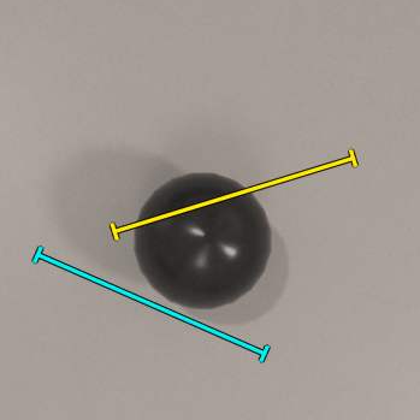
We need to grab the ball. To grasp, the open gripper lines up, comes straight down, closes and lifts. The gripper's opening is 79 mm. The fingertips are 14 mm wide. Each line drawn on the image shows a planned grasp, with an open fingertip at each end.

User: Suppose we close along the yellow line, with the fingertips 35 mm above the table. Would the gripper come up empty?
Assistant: Yes.
